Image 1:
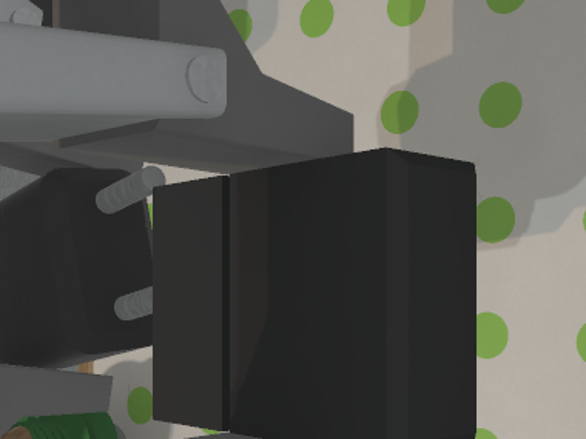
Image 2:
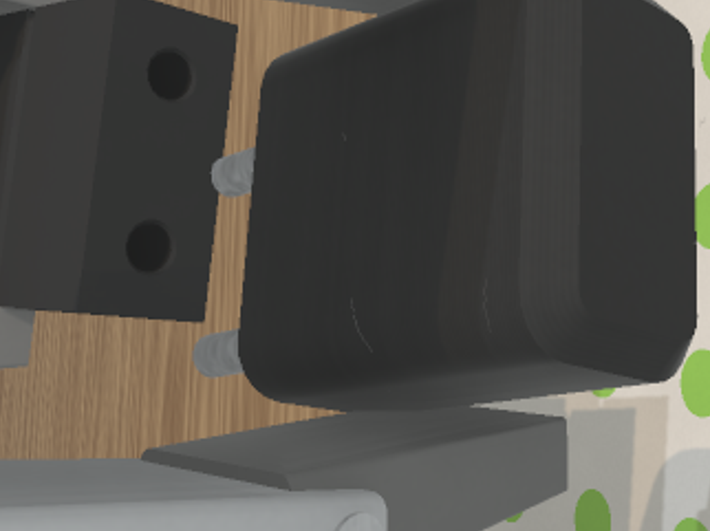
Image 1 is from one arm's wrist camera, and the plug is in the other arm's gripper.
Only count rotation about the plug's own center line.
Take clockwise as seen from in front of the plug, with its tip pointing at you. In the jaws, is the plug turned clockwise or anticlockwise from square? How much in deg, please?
14 degrees anticlockwise
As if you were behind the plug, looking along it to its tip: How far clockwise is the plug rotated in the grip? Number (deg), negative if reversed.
+14
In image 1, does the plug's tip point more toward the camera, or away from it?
toward
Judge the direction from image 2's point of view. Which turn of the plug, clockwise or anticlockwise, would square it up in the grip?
anticlockwise
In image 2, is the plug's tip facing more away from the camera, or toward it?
away
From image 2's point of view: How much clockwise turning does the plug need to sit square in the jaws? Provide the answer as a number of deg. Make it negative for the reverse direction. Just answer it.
-14
